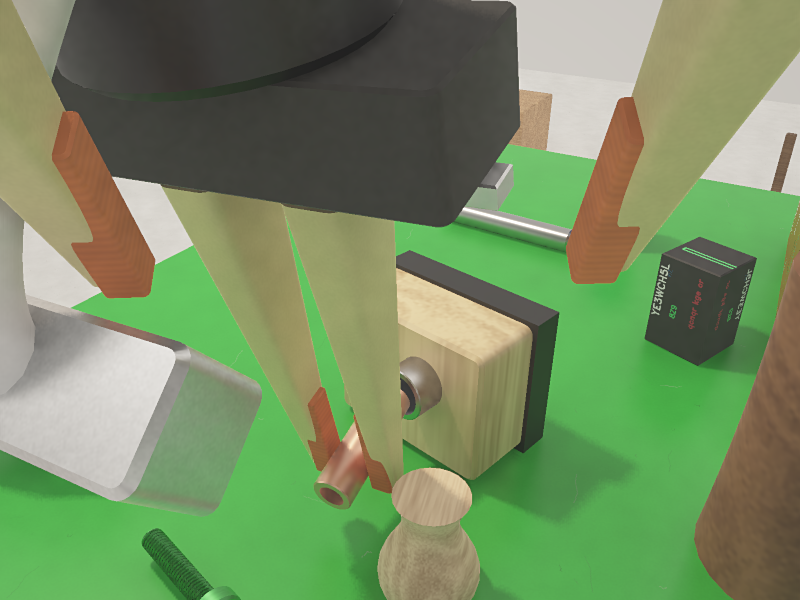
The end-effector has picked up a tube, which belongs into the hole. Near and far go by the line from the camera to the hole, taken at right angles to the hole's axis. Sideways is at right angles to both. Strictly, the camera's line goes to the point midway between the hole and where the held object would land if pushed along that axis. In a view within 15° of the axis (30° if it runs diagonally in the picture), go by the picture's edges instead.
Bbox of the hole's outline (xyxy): [384, 375, 415, 414]
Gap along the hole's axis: 4 mm
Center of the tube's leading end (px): (392, 397)
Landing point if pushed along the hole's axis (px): (399, 392)
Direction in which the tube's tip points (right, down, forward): [0.43, -0.62, 0.66]
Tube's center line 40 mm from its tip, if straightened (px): (308, 450)
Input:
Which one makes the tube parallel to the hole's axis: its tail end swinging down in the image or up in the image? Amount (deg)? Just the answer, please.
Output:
Up, 21°
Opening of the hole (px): (399, 395)
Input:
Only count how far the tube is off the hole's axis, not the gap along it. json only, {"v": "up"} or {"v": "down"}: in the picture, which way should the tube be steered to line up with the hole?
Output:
{"v": "down"}
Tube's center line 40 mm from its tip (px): (339, 483)
